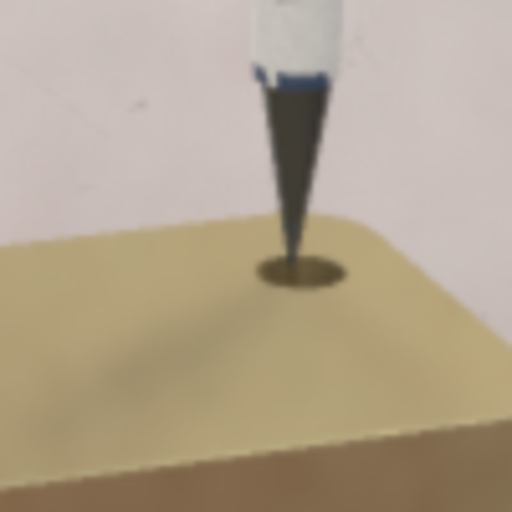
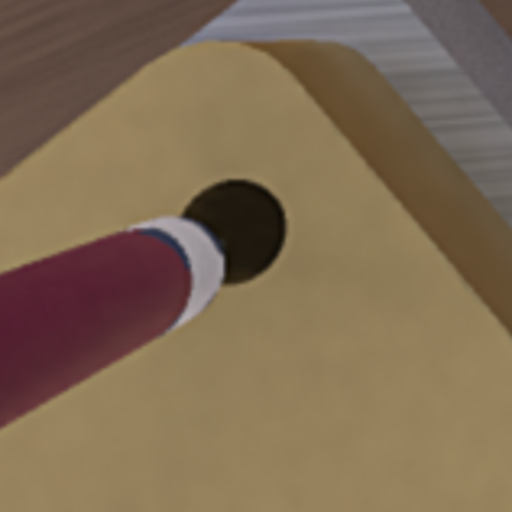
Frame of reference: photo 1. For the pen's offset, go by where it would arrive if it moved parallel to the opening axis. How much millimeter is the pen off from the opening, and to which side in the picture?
0.8 mm to the left

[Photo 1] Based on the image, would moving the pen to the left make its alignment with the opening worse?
Yes

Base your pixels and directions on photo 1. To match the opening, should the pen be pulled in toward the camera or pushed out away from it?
Pushed out
